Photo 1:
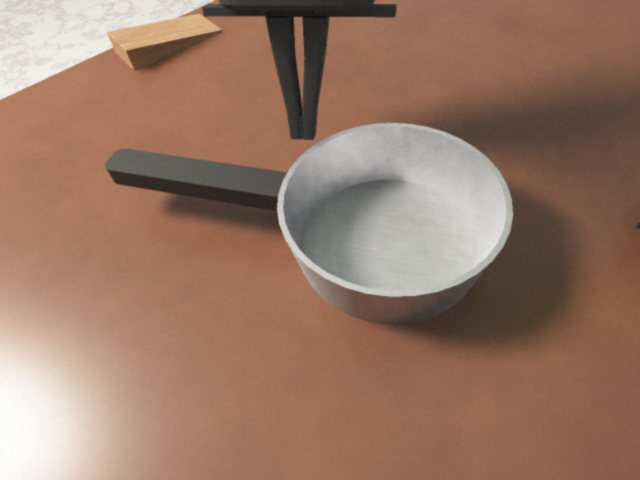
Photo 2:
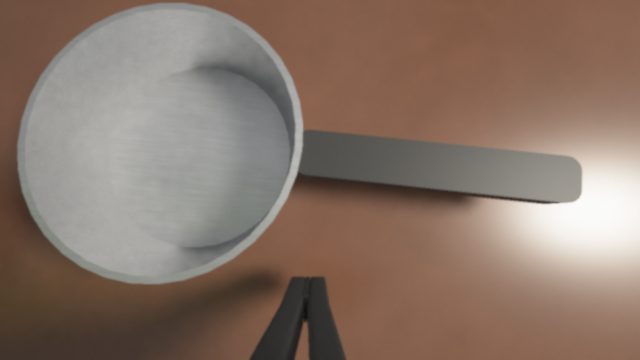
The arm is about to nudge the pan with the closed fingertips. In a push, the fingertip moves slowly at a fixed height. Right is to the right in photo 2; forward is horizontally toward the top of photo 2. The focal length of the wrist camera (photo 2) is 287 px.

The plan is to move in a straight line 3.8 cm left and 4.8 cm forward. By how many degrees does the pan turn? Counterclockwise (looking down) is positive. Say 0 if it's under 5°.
0

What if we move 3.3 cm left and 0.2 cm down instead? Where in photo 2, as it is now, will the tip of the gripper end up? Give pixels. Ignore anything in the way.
[244, 286]

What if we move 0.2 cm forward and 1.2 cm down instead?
[309, 278]

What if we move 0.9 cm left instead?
[290, 288]

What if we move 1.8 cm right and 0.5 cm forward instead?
[344, 278]

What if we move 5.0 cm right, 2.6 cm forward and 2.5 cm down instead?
[394, 233]

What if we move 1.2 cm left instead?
[284, 288]
